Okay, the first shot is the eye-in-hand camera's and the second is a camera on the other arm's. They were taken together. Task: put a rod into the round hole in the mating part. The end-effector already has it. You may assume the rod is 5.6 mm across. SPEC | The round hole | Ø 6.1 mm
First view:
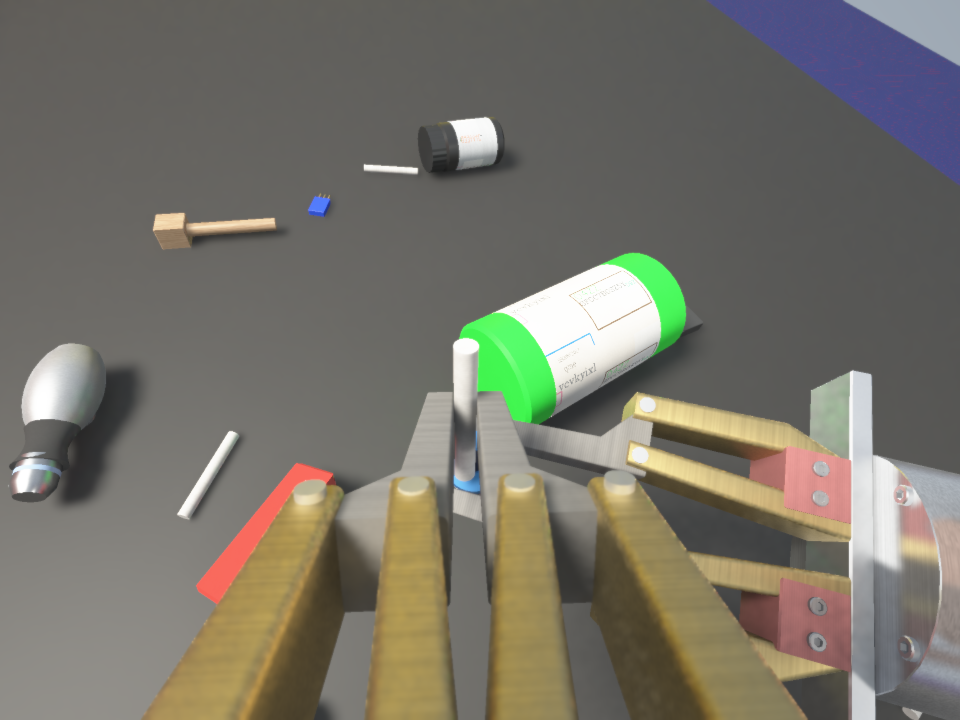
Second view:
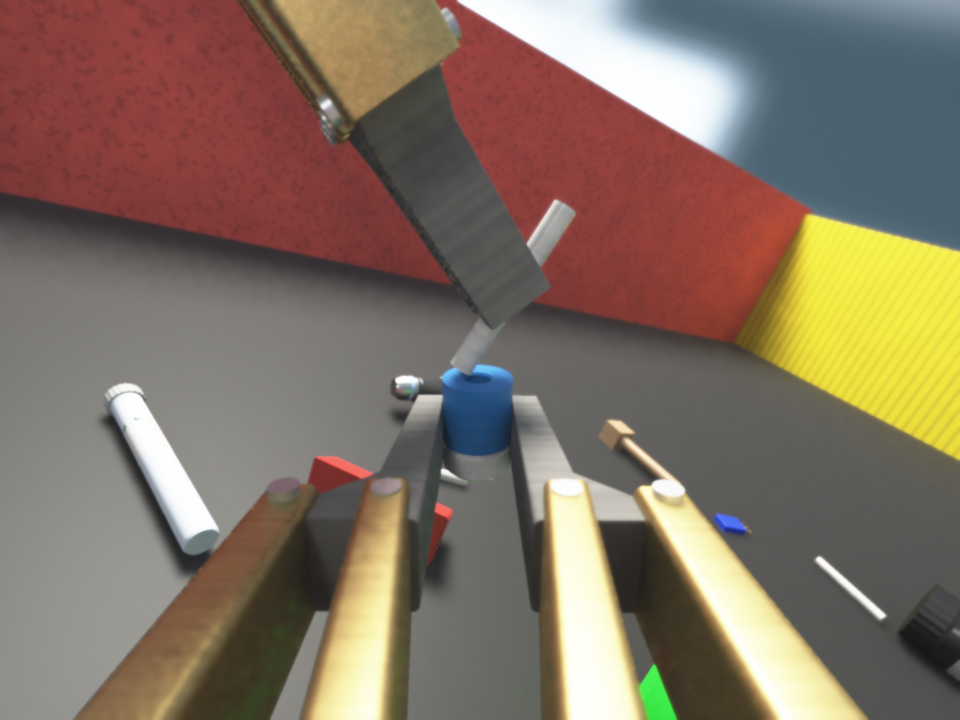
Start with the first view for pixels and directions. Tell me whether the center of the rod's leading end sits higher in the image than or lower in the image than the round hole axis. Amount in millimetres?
4 mm lower
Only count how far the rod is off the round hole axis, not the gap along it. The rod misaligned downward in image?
Yes
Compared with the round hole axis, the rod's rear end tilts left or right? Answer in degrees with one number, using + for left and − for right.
0
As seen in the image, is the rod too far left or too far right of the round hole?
Too far left
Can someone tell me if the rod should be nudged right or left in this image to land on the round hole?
It should be nudged right.
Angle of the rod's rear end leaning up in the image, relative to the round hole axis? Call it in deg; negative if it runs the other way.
33
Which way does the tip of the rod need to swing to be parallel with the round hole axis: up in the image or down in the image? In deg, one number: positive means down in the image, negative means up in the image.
-33
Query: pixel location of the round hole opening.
(474, 460)
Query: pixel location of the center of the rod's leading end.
(464, 473)
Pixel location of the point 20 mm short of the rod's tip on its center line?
(465, 422)
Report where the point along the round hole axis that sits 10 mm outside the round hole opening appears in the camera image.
(474, 456)
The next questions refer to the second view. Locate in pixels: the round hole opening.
(477, 377)
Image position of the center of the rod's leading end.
(460, 368)
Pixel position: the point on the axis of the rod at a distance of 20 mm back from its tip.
(506, 297)
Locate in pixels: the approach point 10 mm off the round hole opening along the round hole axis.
(478, 337)
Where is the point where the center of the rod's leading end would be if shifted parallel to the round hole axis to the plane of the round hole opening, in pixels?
(460, 375)
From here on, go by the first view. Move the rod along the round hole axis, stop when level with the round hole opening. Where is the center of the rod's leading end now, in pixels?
(464, 473)
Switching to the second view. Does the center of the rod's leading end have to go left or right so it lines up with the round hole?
right
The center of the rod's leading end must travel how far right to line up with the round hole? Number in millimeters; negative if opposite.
4
